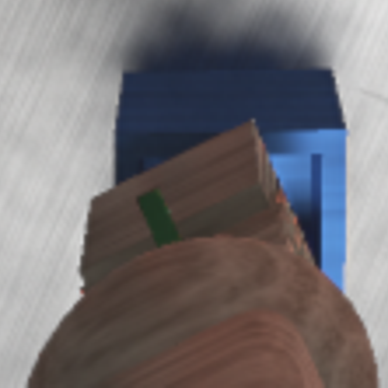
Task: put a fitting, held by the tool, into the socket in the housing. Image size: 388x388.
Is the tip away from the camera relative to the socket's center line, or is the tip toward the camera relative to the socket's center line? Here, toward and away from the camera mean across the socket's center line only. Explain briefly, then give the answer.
Tip at [197, 213], socket at [229, 224]
Gap along the axis ≈ 0.7 mm
Pushed straight in, it lands at [197, 210]
Its miss has a component of 16.0 px toward the camera
Scale that way ≈ 8.42 px/mm
Offset = 16.0 / 8.42 = 1.9 mm
Answer: Toward
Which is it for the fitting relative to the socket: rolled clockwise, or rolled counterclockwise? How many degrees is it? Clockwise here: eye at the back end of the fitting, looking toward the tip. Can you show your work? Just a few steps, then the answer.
Across its tip, its midline runs from [121, 251] to [273, 175]
Matched to the socket, that would run from [113, 215] to [280, 210]
So it's rolled about 25° counterclockwise
Answer: Counterclockwise, 25 degrees
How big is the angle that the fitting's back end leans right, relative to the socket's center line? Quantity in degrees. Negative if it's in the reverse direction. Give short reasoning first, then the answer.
Tip at [197, 213]
30 mm back along its center line: [199, 356]
If it were straight, that would be at [196, 371]
The difference has a component of 3.2 px right
At about 10.46 px/mm, that's 3.2 / 10.46 = 0.3 mm
Its back end leans asin(0.3 / 30) = 1° that way, so its tip points left
Answer: 1
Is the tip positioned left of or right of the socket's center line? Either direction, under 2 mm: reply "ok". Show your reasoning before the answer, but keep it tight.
Tip at [197, 213], socket at [229, 224]
Gap along the axis ≈ 0.7 mm
Pushed straight in, it lands at [197, 210]
Its miss has a component of 31.8 px left
Scale that way ≈ 8.46 px/mm
Offset = 31.8 / 8.46 = 3.8 mm
Answer: Left
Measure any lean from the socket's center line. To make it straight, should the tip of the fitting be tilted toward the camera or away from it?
The tip should be tilted 3° toward the camera.
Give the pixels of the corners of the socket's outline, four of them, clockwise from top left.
[138, 158], [322, 154], [320, 289], [136, 295]
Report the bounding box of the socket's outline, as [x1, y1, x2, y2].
[136, 154, 322, 295]
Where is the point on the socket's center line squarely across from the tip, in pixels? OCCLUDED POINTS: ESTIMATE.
[229, 227]
